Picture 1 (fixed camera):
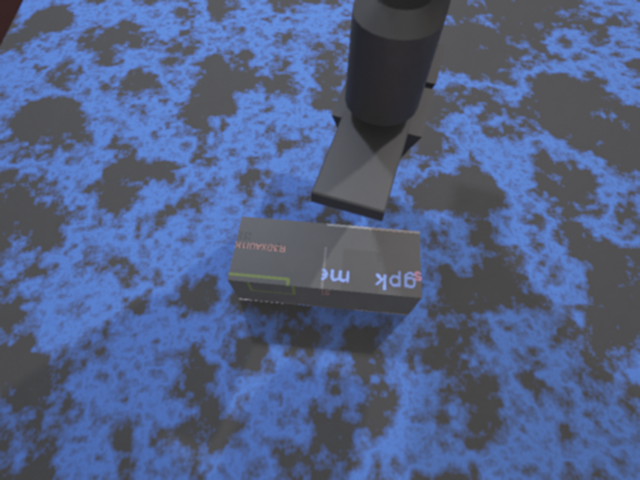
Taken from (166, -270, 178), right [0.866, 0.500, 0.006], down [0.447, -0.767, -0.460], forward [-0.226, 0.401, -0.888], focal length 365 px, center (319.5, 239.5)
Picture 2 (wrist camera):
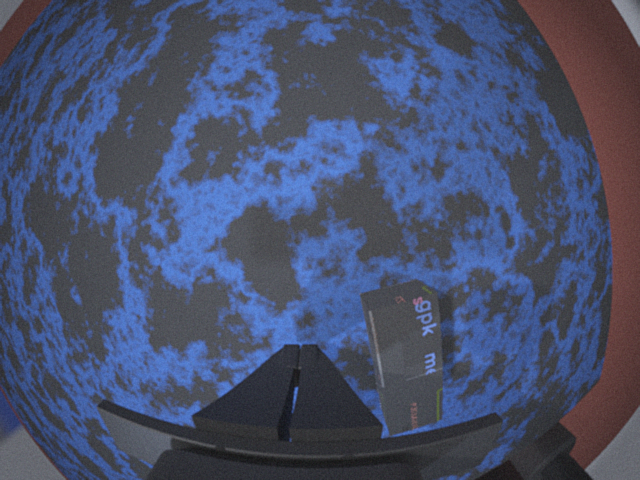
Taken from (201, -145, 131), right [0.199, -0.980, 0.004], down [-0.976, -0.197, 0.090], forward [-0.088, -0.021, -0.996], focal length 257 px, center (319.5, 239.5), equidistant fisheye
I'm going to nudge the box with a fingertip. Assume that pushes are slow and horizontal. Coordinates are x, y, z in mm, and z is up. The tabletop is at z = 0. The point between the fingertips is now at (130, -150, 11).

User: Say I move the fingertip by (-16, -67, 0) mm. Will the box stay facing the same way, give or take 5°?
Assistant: No

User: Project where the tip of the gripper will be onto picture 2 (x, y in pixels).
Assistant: (408, 389)

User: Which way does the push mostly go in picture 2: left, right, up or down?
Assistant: right

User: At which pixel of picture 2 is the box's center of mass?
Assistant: (405, 363)

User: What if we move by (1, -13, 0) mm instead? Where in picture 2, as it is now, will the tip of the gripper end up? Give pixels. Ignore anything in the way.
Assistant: (325, 357)

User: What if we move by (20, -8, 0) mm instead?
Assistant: (324, 323)

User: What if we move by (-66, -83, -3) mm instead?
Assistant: (402, 439)

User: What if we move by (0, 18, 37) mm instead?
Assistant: (251, 388)

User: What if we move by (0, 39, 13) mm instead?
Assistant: (221, 348)

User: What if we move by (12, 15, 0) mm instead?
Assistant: (276, 328)
